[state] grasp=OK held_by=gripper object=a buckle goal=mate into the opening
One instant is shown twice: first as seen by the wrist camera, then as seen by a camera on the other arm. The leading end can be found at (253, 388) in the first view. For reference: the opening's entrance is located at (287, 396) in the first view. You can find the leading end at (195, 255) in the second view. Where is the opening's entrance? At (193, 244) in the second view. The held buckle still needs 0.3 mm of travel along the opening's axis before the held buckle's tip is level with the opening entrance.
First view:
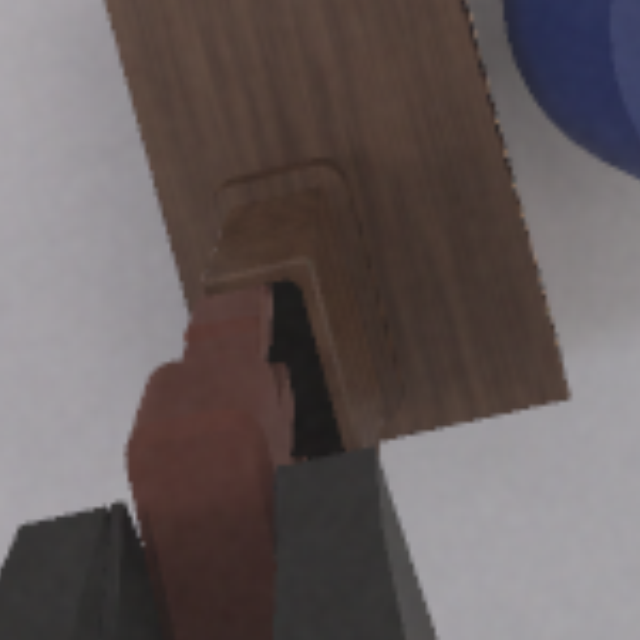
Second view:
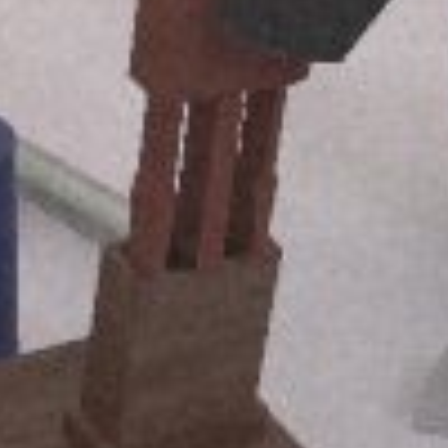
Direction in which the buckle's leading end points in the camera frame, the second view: [-0.09, 0.92, 0.38]
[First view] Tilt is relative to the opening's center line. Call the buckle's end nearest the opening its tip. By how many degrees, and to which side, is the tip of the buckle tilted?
2° to the left
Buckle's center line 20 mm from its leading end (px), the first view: (240, 477)
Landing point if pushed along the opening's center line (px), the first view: (253, 387)
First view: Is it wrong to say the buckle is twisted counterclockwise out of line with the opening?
Yes
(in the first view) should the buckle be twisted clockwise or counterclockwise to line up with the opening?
counterclockwise
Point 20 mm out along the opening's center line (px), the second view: (214, 111)
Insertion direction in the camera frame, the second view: [-0.10, 0.91, 0.41]
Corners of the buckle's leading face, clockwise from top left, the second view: (126, 255), (238, 232), (264, 256), (151, 280)
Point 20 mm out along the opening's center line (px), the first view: (269, 489)
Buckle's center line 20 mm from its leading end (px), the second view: (213, 118)
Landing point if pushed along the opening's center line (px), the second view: (195, 257)
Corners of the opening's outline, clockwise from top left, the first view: (217, 295), (298, 276), (358, 498), (276, 516)
